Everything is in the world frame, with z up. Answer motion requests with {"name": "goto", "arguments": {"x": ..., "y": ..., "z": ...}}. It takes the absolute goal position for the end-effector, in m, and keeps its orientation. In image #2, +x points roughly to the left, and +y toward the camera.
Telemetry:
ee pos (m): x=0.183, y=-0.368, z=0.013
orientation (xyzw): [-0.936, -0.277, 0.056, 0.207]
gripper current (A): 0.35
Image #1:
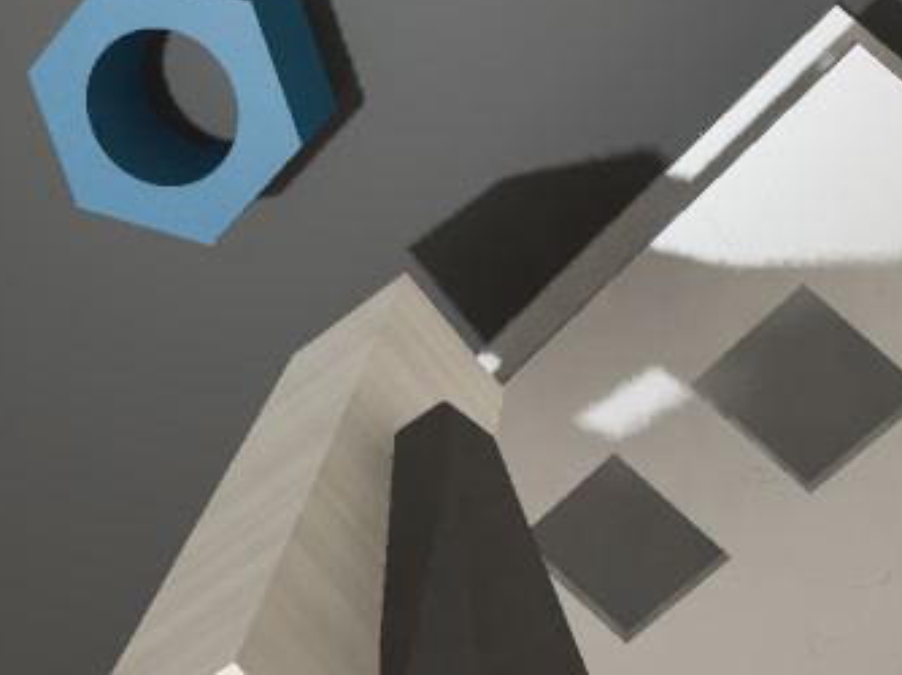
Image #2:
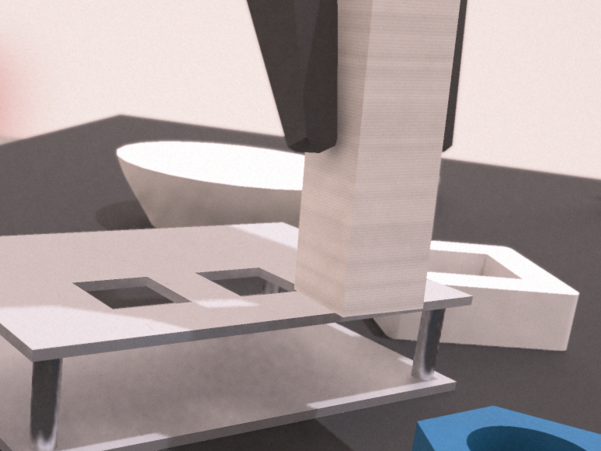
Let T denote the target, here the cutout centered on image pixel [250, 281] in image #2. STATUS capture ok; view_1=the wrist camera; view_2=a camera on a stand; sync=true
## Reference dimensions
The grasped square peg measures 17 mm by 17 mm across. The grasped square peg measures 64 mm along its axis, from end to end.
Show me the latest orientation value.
[-0.936, -0.277, 0.056, 0.207]
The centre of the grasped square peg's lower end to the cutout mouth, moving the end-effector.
{"name": "goto", "arguments": {"x": 0.205, "y": -0.394, "z": 0.006}}
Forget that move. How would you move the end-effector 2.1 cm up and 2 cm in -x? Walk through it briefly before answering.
Now at x=0.183, y=-0.368, z=0.013
Move by x=-0.020, y=0.000, z=0.021
x: 0.183 - 0.020 = 0.163
y: -0.368 + 0.000 = -0.368
z: 0.013 + 0.021 = 0.034
Answer: {"name": "goto", "arguments": {"x": 0.163, "y": -0.368, "z": 0.034}}
